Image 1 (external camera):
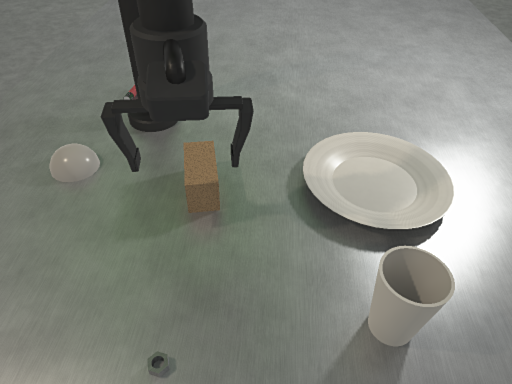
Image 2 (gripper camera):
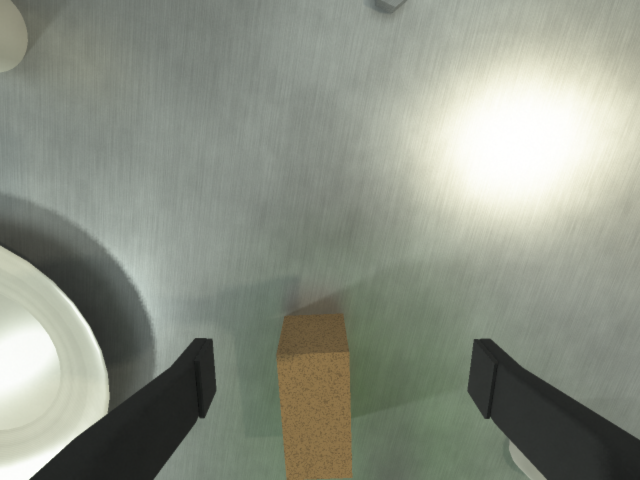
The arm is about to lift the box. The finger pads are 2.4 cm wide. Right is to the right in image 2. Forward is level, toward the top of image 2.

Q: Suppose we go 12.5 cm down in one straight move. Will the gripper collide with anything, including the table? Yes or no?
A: Yes
